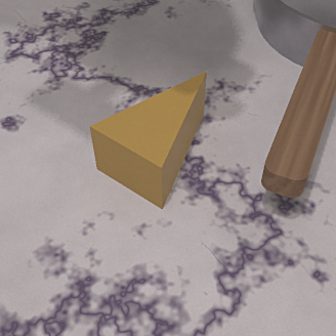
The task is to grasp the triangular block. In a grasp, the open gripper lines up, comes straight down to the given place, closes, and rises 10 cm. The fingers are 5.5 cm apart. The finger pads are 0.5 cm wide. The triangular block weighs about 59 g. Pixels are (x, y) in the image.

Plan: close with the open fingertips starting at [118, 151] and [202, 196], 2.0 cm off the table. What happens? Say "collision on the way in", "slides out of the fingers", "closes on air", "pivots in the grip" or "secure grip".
collision on the way in
